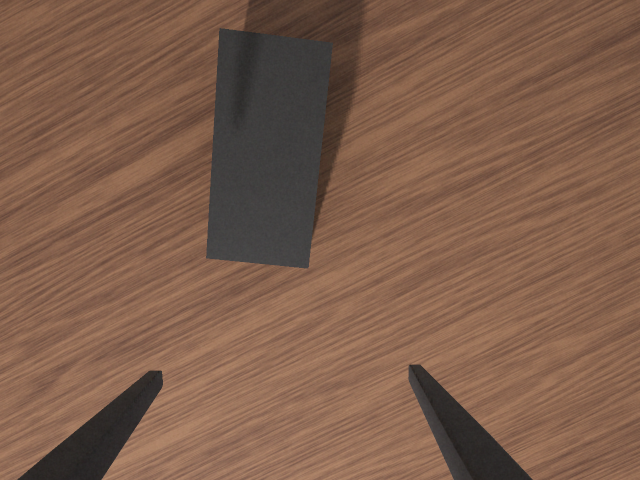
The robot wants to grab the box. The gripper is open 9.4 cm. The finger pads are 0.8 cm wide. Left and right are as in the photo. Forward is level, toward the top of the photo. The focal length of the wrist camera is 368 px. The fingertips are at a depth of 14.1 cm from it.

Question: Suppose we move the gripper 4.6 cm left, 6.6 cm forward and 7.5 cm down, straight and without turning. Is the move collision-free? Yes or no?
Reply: No

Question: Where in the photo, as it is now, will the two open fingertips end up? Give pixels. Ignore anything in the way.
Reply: (122, 192) and (294, 191)

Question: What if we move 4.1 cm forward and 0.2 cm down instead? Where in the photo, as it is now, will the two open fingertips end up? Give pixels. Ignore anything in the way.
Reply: (156, 272) and (411, 268)

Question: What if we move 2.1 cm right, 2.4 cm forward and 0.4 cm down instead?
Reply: (217, 312) and (461, 307)

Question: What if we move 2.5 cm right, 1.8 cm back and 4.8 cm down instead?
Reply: (250, 357) and (429, 353)

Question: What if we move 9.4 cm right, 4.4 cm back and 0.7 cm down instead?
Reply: (398, 459) and (614, 452)

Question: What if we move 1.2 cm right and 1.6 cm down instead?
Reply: (205, 357) and (425, 352)

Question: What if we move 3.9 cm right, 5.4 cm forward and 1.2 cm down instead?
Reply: (265, 231) and (504, 228)

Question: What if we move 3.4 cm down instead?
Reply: (190, 338) and (389, 334)

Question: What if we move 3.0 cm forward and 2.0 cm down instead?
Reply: (176, 285) and (398, 281)
